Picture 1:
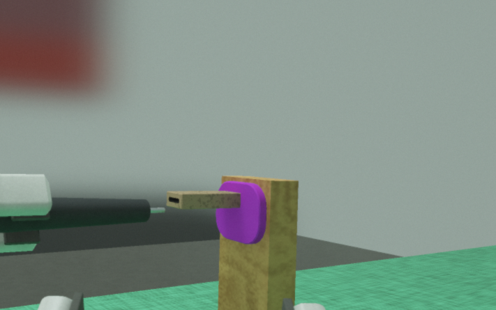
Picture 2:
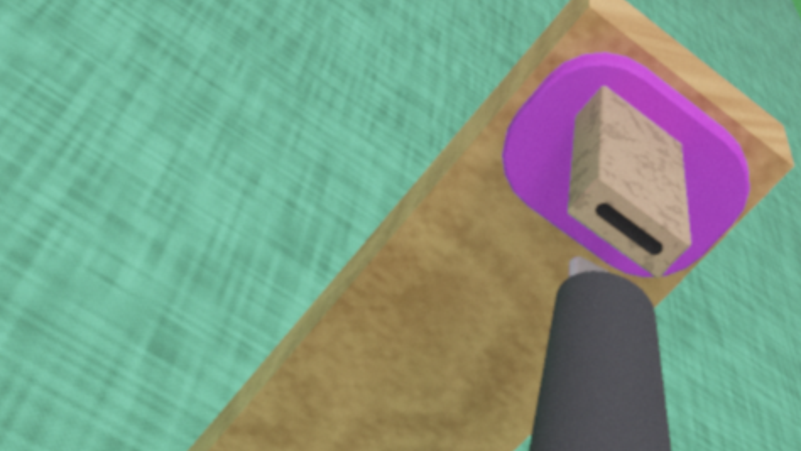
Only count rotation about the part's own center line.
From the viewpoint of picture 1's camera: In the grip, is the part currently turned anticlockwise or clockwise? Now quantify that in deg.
Clockwise, 29.7°
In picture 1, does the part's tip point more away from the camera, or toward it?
Away
